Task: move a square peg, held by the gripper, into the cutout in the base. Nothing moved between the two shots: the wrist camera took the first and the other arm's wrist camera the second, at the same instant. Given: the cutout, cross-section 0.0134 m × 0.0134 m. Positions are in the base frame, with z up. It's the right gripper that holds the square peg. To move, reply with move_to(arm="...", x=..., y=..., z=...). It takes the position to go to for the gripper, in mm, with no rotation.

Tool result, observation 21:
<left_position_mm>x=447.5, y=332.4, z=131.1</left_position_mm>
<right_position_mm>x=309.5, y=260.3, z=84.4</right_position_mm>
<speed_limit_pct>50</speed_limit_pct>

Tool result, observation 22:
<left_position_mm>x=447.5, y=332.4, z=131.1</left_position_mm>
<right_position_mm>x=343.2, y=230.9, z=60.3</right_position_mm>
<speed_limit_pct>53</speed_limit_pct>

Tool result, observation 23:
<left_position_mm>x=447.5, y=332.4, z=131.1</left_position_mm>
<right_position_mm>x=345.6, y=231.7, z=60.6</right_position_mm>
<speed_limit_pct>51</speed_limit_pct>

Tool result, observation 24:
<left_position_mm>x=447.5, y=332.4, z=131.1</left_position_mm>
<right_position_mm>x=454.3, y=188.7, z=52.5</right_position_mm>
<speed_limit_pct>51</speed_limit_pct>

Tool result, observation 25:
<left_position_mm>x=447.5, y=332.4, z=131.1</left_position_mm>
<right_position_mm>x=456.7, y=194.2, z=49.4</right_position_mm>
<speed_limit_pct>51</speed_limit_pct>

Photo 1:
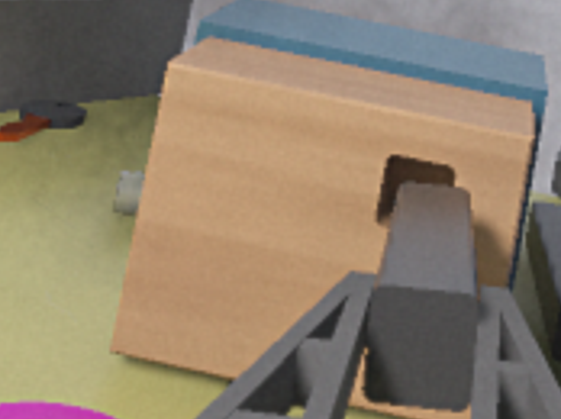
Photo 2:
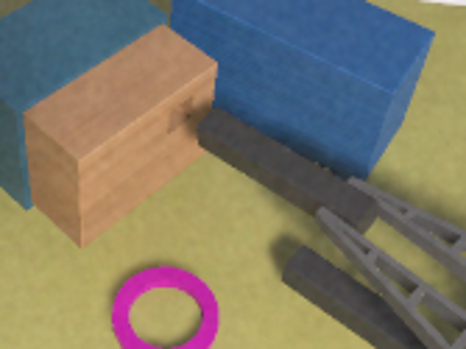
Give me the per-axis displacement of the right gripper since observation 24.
x=2.4, y=5.5, z=-3.1
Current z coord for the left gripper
131.1
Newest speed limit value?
51%
